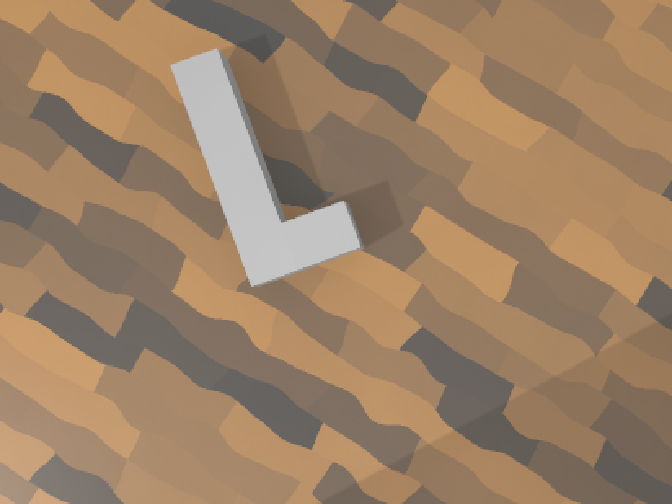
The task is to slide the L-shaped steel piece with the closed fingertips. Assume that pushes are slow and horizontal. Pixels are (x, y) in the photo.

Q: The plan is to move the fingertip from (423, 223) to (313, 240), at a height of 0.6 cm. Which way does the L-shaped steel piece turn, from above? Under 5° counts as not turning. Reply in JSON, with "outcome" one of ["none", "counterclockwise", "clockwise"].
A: {"outcome": "clockwise"}
